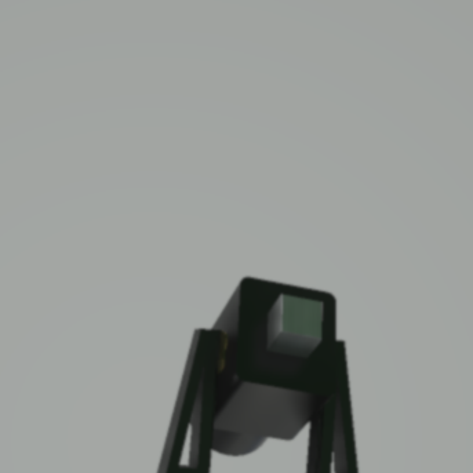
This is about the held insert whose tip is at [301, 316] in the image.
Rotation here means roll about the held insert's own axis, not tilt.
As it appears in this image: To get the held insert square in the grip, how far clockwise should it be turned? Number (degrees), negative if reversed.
-5
